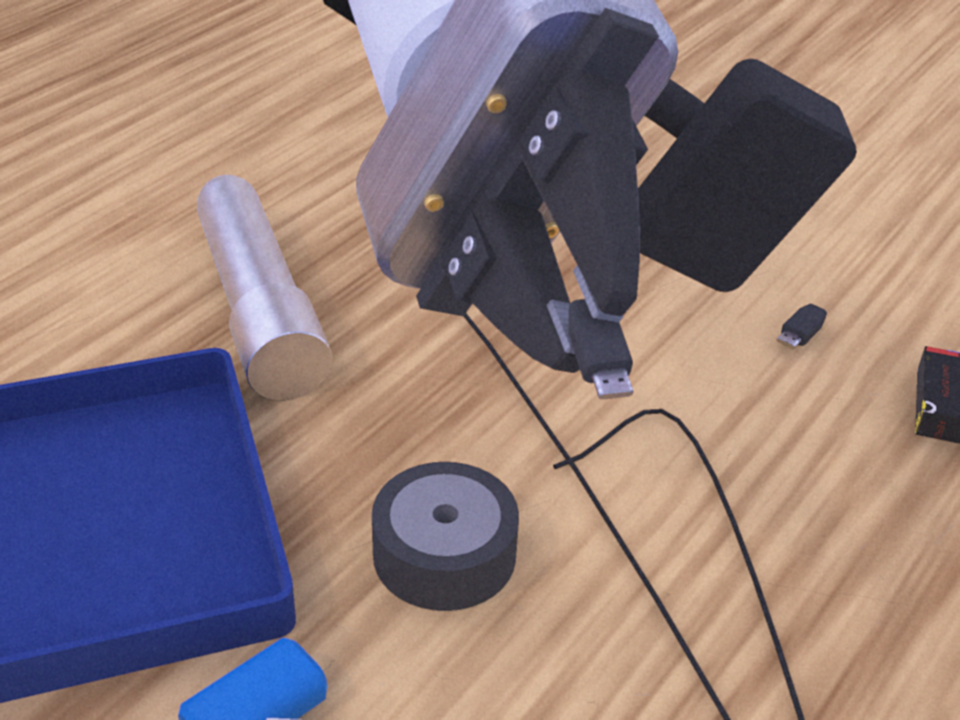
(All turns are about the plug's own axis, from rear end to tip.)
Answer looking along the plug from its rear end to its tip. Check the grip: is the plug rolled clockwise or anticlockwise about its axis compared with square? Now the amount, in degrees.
25.6° clockwise
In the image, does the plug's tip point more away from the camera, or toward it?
Toward
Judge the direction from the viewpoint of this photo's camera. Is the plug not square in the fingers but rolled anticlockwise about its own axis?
Yes
